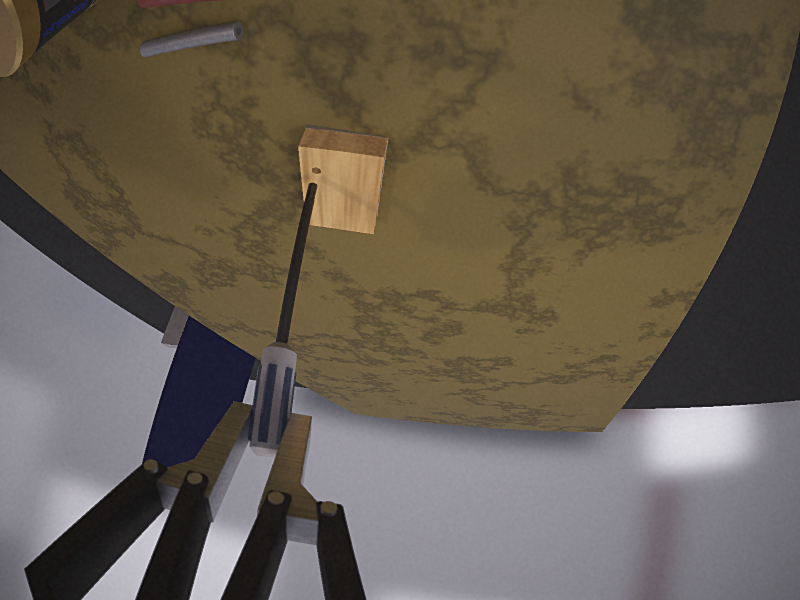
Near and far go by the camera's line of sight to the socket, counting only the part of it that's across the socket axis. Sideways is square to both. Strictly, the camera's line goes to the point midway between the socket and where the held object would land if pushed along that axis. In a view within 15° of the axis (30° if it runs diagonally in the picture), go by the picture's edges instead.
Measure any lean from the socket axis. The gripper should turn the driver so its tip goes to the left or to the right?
So the tip goes to the right.
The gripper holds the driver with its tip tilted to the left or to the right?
The tip is tilted to the left.
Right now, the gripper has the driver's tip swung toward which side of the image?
Left
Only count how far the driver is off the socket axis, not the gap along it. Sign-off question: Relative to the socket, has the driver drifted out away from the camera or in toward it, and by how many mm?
Out away from the camera, 3.3 mm
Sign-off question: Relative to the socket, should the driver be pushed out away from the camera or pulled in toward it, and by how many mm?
In toward the camera, 3.3 mm
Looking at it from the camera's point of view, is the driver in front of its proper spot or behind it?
behind
